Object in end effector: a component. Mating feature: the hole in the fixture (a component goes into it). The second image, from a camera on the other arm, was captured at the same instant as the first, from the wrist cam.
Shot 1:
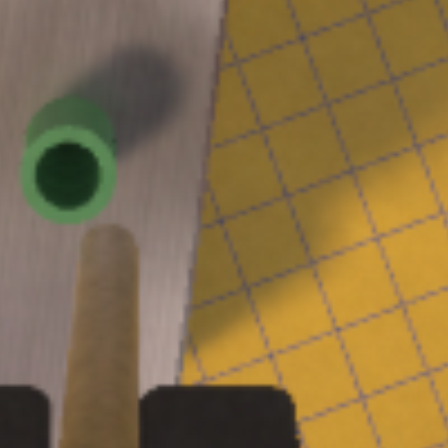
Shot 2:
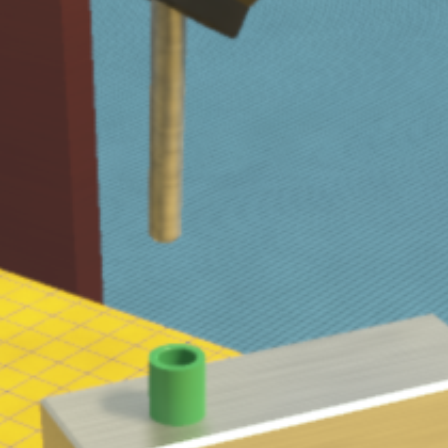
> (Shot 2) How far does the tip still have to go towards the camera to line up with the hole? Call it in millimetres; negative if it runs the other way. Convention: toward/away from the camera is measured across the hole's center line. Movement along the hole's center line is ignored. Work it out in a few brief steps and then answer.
Shot 2: tip at (164, 238), hole at (177, 356)
Shot 1: tip at (108, 250), hole at (68, 175)
Let g be the gap along the axis, d the offset away from shot 2's camera, and s the offset to the right in shot 2
s ≈ -1.8 mm
In shot 2 it looks 18.2 mm out along the axis: 0.89 g + 0.45 d = 18.2
In shot 1 it looks 3.9 mm across the axis (right is positive): 0.89 d - 0.46 s = 3.9
Solving: g = 18.7 mm, d = 3.5 mm
Answer: +3.5
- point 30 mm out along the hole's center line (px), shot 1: (61, 303)
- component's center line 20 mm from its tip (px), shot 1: (103, 362)
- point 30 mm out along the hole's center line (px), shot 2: (175, 173)
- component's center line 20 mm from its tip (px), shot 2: (167, 108)
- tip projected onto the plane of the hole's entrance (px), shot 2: (166, 347)
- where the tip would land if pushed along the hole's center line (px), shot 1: (107, 177)
